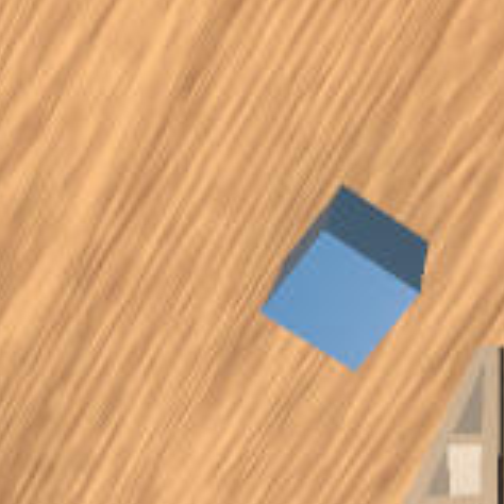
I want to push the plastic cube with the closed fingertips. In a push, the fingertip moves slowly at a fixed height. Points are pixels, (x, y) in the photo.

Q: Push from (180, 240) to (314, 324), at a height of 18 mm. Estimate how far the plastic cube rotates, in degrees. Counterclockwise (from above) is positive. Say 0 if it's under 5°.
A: 44

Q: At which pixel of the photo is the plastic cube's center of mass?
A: (348, 275)

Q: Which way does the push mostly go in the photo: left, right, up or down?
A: right
